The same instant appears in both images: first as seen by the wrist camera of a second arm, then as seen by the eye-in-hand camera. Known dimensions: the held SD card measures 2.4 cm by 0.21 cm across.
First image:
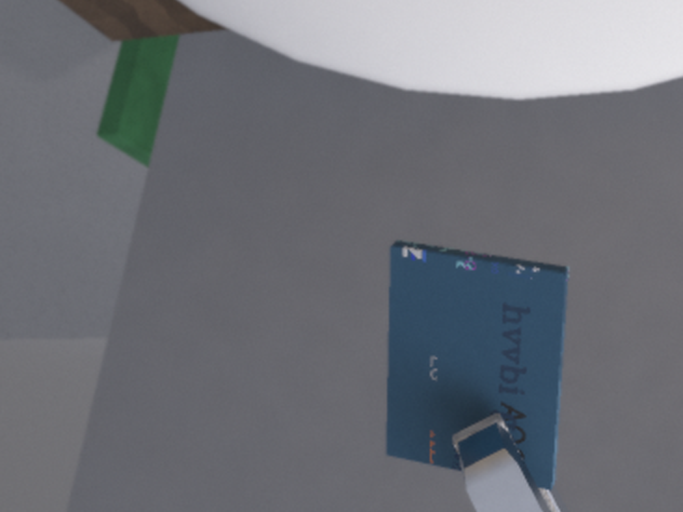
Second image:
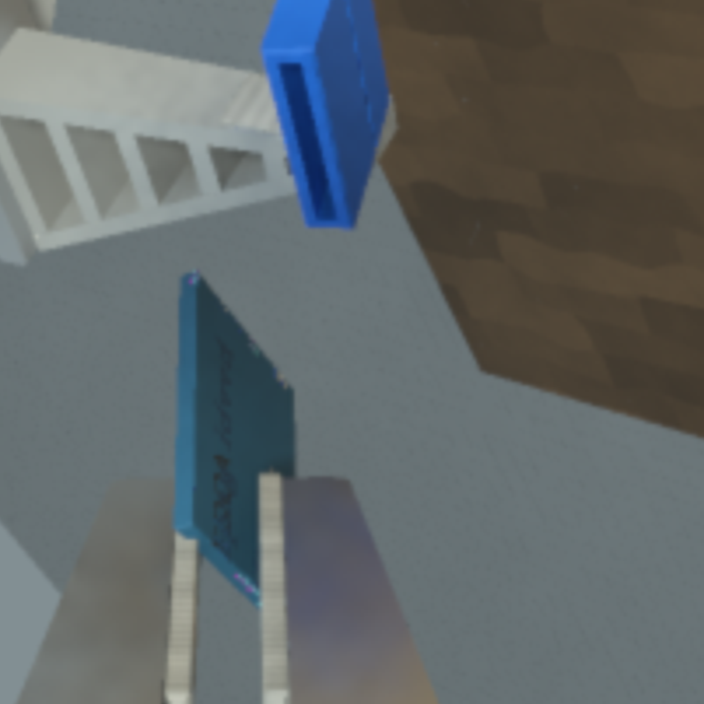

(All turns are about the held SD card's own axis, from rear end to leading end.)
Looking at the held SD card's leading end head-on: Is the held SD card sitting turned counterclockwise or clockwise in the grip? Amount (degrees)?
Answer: 26° clockwise
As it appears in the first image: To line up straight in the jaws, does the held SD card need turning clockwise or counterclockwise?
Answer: counterclockwise
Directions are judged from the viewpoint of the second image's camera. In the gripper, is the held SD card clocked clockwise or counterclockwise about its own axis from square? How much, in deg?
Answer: 26° counterclockwise
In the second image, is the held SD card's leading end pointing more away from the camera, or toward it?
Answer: away
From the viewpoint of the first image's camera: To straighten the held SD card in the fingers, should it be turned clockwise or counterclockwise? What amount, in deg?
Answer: 26° counterclockwise
